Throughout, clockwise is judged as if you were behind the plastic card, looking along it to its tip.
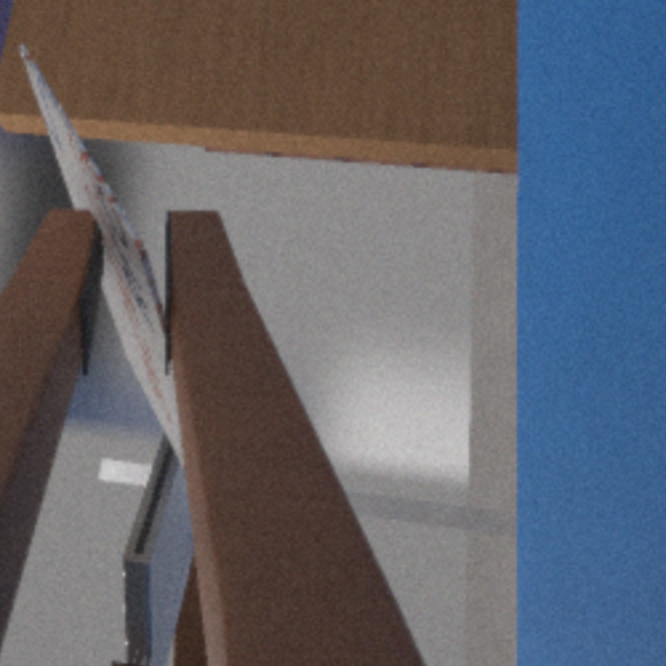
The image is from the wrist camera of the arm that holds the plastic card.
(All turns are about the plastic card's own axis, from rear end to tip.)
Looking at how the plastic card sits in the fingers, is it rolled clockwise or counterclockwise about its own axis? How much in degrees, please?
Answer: counterclockwise, 24 degrees
